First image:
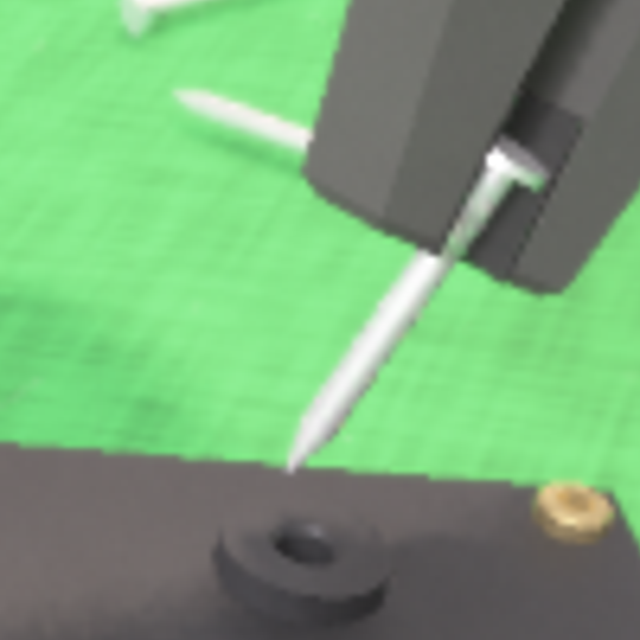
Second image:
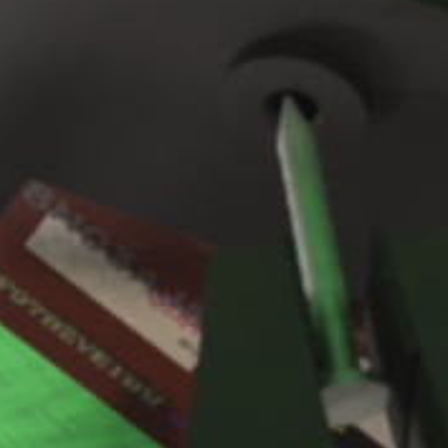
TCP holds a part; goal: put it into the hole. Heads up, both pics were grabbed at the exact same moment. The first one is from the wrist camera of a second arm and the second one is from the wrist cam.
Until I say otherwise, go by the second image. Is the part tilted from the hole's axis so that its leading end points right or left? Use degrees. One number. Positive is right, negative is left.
-21.7
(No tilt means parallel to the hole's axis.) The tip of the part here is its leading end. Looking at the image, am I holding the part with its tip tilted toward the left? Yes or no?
Yes
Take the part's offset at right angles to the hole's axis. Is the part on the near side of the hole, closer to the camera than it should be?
Yes
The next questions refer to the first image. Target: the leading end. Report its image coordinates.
(287, 471)
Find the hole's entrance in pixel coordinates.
(306, 544)
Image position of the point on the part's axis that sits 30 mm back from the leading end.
(496, 172)
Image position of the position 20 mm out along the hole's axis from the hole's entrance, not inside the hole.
(362, 334)
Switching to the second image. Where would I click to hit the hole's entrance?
(292, 111)
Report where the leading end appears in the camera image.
(287, 97)
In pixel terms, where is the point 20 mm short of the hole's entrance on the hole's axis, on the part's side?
(241, 278)
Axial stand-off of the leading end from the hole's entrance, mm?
3.4 mm
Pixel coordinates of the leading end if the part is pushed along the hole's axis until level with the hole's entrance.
(296, 71)
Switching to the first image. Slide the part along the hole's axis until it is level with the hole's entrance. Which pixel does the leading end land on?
(279, 505)
